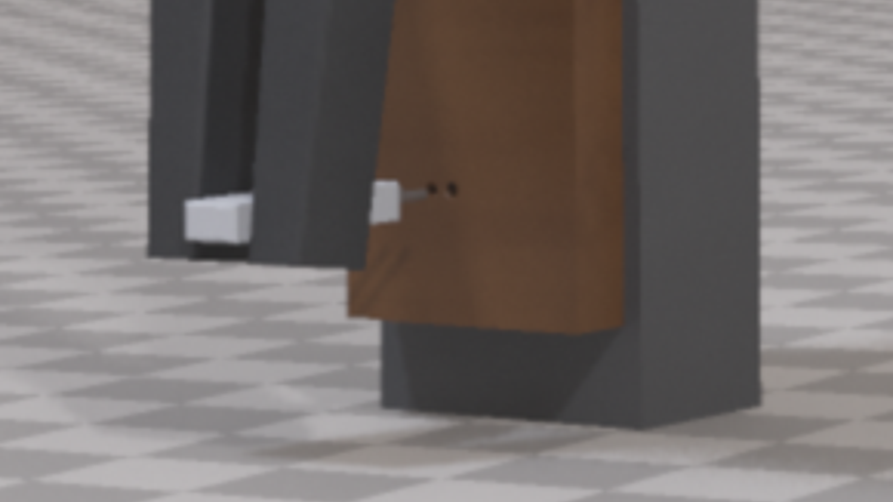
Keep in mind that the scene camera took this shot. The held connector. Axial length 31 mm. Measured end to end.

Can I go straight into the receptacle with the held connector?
Yes. It's lined up and straight, so guide it straight in.
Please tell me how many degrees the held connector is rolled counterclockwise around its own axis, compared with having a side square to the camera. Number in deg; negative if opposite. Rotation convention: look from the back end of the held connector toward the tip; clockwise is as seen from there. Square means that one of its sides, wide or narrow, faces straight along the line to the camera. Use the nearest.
-9
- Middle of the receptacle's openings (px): (440, 190)
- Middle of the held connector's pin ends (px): (413, 194)
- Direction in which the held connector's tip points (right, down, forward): [0.70, -0.12, 0.71]
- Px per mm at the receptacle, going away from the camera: 8.2
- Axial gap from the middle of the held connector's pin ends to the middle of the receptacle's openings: 0.4 cm
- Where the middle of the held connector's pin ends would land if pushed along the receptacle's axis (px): (440, 190)
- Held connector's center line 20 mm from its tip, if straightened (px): (281, 211)
